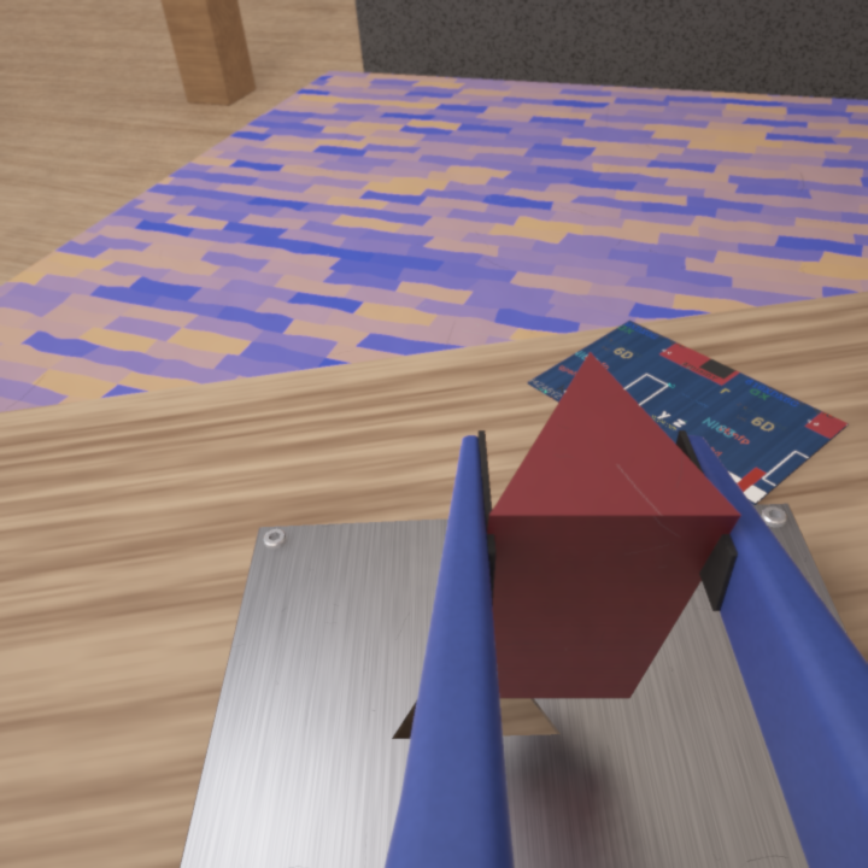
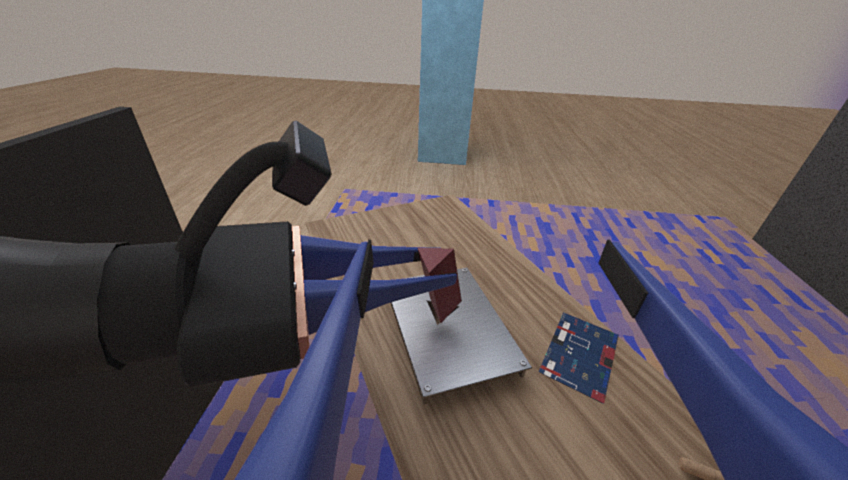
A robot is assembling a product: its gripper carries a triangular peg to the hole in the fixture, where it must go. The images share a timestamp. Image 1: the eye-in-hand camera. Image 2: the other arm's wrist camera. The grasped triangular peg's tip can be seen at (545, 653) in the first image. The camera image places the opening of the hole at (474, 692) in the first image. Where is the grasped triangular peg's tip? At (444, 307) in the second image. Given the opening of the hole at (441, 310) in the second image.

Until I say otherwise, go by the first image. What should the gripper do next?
Swing the triangular peg's tail end 5 deg to the left and 13 deg further from the camera, pivoting on its tip. Shift the triangular peg 15 mm to the left and 3 mm further from the camera. Then slide it straight in.
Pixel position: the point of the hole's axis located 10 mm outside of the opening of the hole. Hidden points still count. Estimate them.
(472, 665)
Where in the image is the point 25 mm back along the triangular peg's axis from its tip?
(562, 598)
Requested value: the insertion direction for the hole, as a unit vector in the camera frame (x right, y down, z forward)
[0.07, 0.76, 0.64]
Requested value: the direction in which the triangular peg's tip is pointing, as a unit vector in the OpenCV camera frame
[0.00, 0.59, 0.81]
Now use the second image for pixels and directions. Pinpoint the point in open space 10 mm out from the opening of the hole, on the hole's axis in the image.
(441, 302)
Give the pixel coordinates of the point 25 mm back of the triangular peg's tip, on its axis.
(440, 290)
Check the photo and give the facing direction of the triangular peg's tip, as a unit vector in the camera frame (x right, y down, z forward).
[0.16, 0.73, 0.67]
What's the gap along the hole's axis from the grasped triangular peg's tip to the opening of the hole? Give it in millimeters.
18 mm
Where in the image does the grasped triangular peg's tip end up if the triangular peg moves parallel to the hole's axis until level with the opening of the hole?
(442, 321)
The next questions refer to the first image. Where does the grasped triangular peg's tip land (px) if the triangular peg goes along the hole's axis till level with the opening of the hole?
(543, 705)
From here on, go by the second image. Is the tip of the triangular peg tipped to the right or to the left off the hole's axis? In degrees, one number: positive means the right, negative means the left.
11
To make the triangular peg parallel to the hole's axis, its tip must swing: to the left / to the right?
Left
